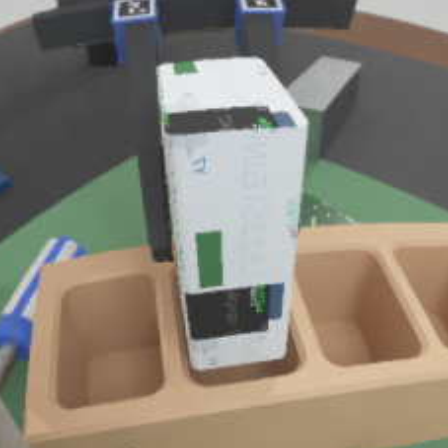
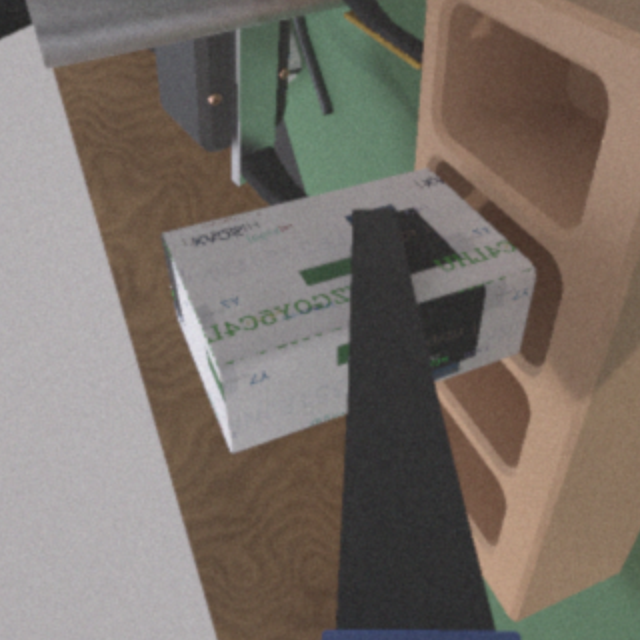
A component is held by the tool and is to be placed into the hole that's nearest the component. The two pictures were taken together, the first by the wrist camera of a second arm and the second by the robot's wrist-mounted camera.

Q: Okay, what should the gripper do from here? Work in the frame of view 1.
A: It's lined up and straight, so push it straight in.
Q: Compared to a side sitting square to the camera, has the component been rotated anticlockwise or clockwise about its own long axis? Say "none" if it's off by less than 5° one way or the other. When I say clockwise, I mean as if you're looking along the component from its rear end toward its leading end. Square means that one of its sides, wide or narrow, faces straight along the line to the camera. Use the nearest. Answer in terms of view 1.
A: Anticlockwise
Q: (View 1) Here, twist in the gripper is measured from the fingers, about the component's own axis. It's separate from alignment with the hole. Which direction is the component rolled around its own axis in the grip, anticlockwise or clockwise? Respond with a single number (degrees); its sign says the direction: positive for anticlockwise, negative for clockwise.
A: 2
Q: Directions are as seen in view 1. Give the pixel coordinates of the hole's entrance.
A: (232, 310)
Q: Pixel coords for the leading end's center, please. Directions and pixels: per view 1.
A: (226, 305)
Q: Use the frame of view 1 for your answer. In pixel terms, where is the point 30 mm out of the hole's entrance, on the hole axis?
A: (231, 241)
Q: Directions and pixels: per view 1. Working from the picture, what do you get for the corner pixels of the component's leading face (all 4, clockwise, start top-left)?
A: (176, 263), (255, 253), (287, 358), (192, 371)
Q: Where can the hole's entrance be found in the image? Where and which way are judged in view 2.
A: (480, 261)
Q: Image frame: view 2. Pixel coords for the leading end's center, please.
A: (469, 256)
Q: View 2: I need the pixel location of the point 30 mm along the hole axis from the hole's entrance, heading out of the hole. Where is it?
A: (382, 290)
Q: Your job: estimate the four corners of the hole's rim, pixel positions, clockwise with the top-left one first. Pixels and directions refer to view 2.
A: (431, 154), (562, 270), (534, 379), (422, 254)
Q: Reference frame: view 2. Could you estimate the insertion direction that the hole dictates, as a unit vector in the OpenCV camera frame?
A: [0.92, -0.26, 0.29]
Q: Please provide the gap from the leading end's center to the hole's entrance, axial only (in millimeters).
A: 3.4 mm
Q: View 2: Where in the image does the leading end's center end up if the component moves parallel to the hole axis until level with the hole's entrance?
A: (479, 253)
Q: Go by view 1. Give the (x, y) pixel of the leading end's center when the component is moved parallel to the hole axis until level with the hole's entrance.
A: (226, 312)
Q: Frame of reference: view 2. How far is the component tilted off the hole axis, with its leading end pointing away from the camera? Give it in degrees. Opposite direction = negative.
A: 0
